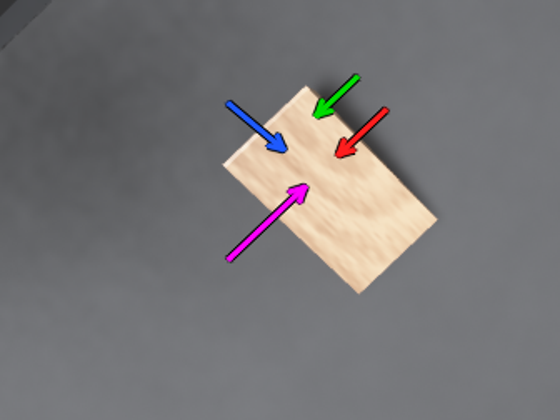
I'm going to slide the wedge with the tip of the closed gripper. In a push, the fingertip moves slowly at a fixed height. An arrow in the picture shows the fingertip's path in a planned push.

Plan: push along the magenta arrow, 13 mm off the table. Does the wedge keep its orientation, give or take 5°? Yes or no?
Yes
